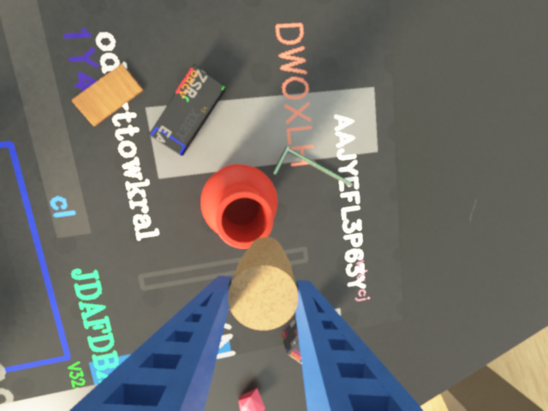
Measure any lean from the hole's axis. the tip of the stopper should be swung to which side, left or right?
left
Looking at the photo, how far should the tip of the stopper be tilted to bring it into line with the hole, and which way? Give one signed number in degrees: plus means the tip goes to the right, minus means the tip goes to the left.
-9°
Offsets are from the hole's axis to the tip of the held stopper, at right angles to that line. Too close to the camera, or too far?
Too far.
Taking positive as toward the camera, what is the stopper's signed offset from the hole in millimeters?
-14.4 mm
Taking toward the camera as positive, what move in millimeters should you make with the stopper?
14.4 mm
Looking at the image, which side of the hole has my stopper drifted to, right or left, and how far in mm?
Right, 3.6 mm
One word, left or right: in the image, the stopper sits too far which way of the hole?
right
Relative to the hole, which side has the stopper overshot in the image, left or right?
Right
